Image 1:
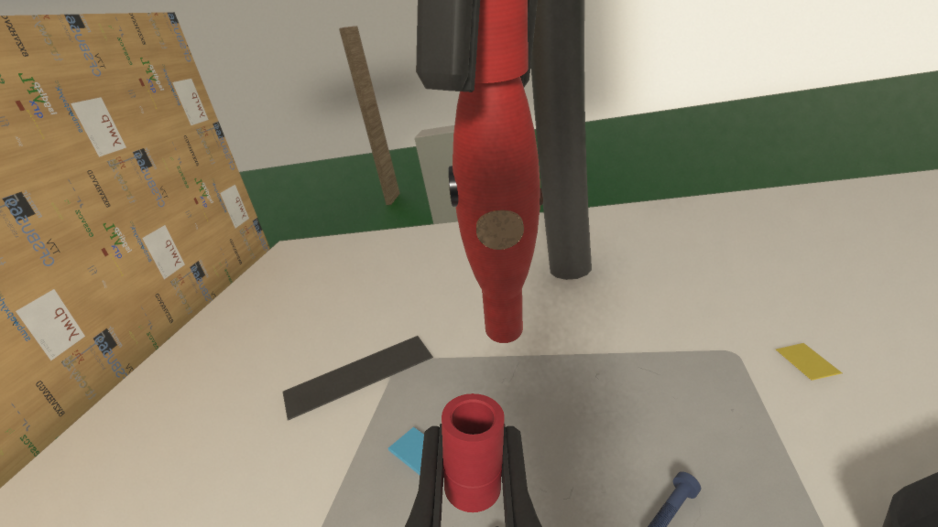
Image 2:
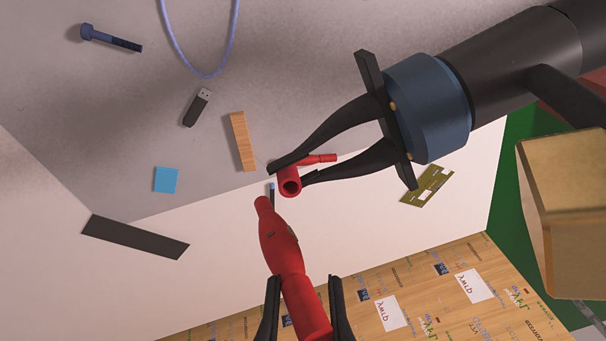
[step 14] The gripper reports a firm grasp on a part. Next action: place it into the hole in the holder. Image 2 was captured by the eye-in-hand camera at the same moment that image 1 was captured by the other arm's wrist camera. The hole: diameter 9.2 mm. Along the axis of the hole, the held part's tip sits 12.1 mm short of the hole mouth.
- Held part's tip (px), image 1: (504, 329)
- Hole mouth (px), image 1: (472, 416)
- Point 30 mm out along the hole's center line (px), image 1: (473, 301)
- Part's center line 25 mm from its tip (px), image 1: (499, 243)
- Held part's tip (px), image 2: (261, 202)
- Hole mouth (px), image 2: (290, 188)
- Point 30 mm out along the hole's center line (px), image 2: (297, 219)
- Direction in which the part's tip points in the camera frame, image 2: [-0.33, -0.45, 0.83]
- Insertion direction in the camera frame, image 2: [-0.15, -0.47, 0.87]
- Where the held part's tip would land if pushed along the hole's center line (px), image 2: (261, 190)
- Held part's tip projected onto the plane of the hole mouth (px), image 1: (502, 369)
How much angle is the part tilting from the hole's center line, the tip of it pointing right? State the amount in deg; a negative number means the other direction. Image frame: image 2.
-11
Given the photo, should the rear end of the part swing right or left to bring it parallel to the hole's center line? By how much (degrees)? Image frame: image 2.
11° left
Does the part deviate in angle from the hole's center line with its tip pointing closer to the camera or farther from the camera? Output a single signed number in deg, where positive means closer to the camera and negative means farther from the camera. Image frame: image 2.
+1
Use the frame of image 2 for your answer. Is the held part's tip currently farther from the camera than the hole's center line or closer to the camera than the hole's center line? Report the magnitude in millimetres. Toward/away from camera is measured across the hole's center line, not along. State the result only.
1 mm closer
